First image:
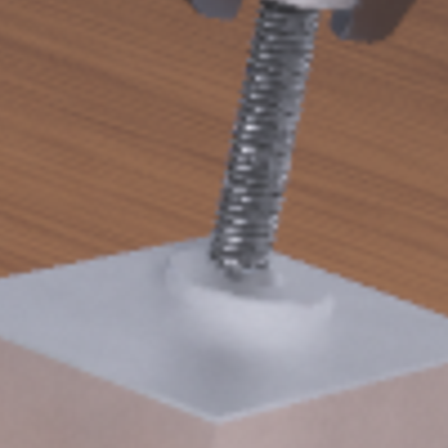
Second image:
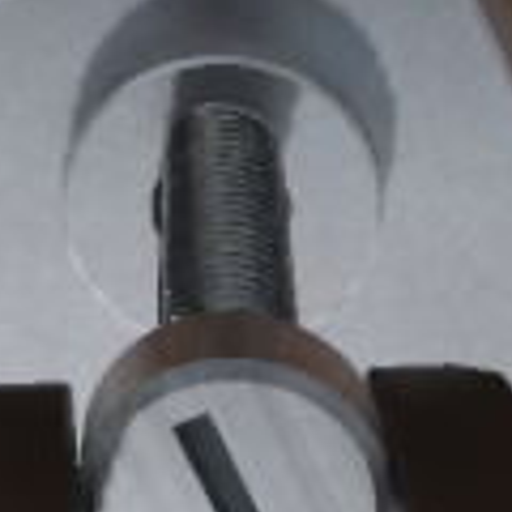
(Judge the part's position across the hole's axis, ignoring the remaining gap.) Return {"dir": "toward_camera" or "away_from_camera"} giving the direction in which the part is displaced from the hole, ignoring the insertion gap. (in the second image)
{"dir": "toward_camera"}
